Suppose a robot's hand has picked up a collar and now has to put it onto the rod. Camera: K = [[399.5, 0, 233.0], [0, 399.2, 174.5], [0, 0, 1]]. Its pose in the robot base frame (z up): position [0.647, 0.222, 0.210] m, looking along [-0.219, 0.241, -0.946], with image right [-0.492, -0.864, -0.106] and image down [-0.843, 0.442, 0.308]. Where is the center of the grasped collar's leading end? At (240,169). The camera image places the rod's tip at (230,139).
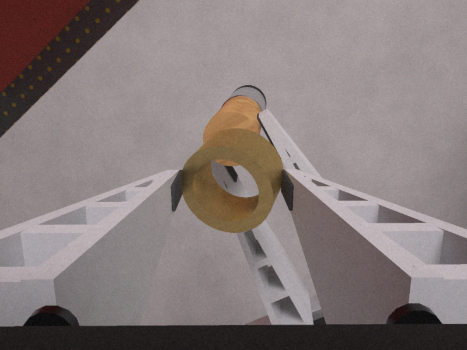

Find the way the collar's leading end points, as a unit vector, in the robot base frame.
[0.02, -0.25, -0.97]

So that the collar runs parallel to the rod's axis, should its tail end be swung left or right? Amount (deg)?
right, 9 degrees

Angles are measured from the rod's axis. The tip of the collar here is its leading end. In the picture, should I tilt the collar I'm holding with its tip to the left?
Yes

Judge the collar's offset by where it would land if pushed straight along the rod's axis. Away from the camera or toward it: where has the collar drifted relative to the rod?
Away from it

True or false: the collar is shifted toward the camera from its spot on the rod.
False

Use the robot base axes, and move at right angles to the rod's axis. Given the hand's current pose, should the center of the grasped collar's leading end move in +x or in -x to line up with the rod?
+x

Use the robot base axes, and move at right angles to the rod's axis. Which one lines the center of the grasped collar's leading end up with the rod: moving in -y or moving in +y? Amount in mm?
+y, 0.1 mm

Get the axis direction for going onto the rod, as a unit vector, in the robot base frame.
[0.00, 0.01, -1.00]

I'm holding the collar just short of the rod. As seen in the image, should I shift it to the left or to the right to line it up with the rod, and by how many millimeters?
To the left, 7.9 mm

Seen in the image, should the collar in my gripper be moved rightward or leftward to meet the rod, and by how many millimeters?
Leftward, 7.9 mm

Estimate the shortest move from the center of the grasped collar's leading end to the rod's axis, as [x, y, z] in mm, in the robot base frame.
[10.3, 0.1, 0.0]

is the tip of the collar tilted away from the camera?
no

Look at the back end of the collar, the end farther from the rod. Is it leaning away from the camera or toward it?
Away
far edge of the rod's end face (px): (221,164)
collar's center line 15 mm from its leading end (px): (227,187)
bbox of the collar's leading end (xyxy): [199, 127, 283, 207]
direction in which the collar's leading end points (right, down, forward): [0.31, -0.43, 0.85]
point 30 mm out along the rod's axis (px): (220,159)
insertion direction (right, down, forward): [0.10, -0.31, 0.95]

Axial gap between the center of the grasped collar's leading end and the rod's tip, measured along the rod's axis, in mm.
Can't tell exactly when looking along the axis: about 9 to 26 mm. A look from the side would help.
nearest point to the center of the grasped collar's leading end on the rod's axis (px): (227,146)
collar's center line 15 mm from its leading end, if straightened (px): (236,182)
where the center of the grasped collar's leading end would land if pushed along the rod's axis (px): (243,161)
